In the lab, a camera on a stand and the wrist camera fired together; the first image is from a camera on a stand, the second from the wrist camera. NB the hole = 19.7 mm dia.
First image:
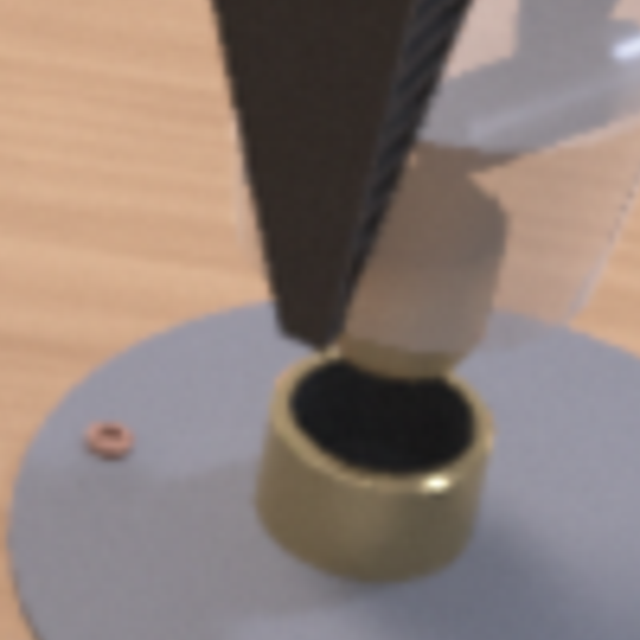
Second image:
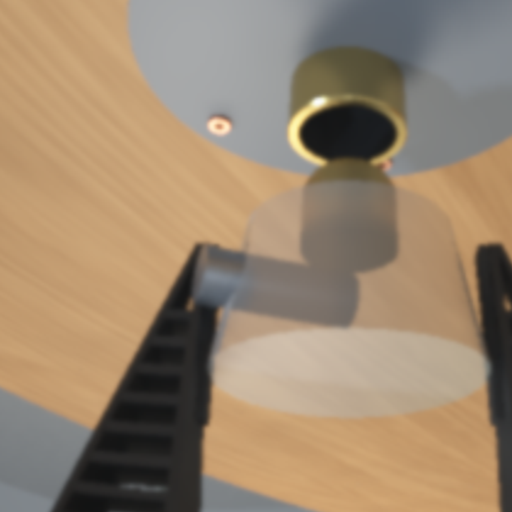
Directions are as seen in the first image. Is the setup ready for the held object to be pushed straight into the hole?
Yes. It's lined up and straight, so slide it straight in.
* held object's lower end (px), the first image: [398, 334]
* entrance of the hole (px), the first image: [383, 413]
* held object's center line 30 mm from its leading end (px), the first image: [447, 87]
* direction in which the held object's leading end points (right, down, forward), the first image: [-0.13, 0.74, 0.66]
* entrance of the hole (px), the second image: [347, 135]
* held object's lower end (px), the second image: [349, 181]
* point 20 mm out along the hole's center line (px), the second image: [347, 225]
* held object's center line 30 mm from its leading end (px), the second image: [349, 331]
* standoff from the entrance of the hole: 10.6 mm
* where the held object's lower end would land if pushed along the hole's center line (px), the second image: [349, 135]
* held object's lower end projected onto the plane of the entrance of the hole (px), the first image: [382, 416]
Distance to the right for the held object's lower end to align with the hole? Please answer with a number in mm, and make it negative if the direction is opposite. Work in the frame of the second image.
-0.4
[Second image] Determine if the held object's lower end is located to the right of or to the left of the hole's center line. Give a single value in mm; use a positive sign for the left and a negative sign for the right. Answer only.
-0.4
